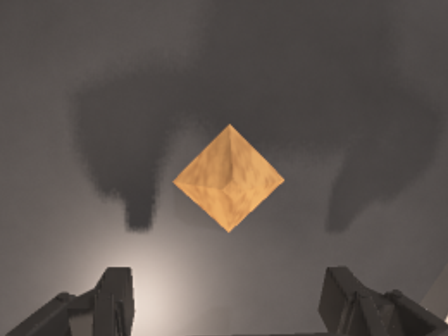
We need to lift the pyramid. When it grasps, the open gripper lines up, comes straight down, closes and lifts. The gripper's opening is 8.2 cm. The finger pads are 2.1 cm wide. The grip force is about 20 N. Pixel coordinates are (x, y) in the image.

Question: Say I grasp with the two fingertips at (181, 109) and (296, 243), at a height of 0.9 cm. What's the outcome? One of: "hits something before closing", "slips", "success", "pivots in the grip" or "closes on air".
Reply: slips
